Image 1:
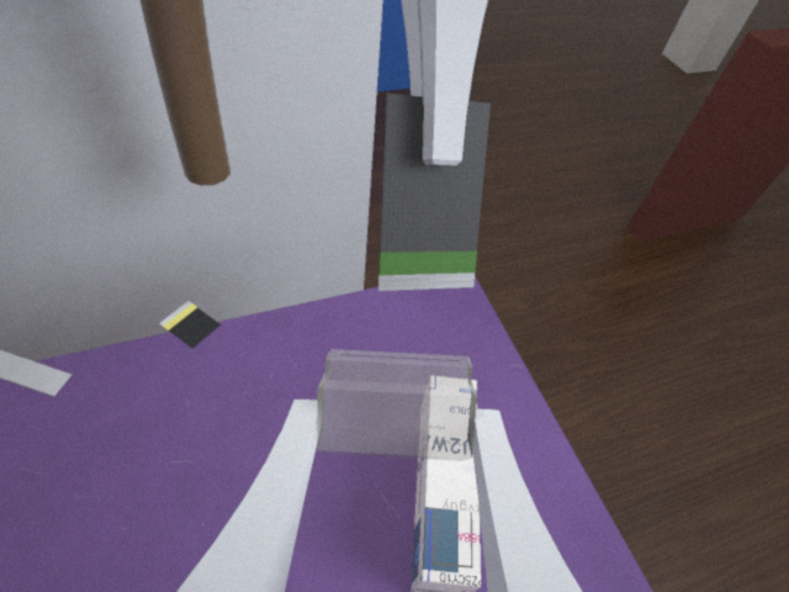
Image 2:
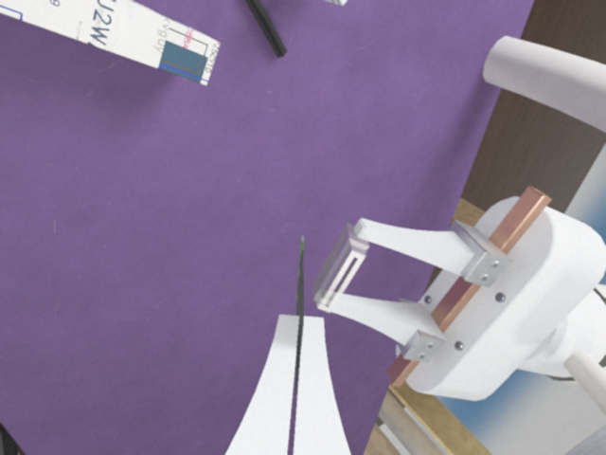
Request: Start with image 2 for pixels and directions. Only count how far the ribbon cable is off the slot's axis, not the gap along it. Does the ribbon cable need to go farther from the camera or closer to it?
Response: Farther from the camera, by 15.3 mm.
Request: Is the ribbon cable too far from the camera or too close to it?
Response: Too close to the camera, by 15.3 mm.
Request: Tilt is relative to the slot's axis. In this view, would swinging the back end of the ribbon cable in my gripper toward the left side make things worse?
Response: No
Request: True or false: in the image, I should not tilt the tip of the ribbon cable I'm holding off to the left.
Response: True
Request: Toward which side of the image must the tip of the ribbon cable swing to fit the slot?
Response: Right
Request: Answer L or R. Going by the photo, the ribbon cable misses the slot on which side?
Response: L
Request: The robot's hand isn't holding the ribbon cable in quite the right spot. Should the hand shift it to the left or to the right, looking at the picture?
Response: It should shift it to the right.
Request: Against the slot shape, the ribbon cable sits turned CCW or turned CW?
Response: CCW
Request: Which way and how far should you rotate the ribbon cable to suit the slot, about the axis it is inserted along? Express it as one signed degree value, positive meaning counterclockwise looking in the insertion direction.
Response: -21°
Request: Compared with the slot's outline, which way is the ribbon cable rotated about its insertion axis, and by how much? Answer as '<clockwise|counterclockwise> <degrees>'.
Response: counterclockwise 21
